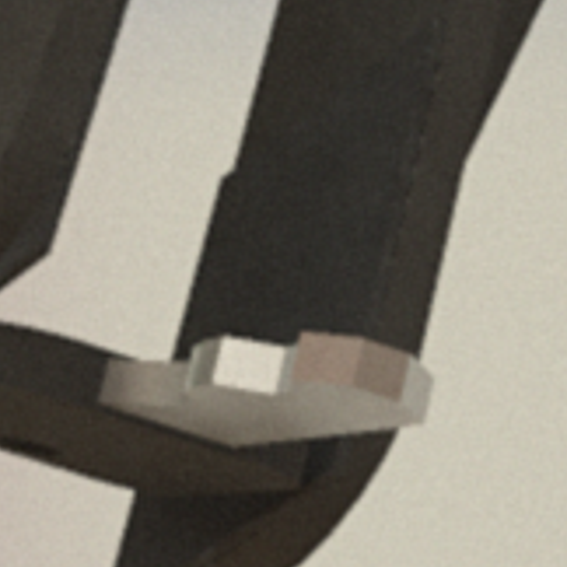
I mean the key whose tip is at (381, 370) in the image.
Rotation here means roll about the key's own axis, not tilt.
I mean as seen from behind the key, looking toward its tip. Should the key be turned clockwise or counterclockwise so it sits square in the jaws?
counterclockwise

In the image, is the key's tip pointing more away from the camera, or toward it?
toward

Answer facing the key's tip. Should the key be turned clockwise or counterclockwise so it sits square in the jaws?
clockwise

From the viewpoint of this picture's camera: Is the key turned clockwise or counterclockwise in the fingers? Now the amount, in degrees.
counterclockwise, 18 degrees

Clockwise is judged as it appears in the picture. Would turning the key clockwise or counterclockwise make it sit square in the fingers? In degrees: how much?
clockwise, 18 degrees
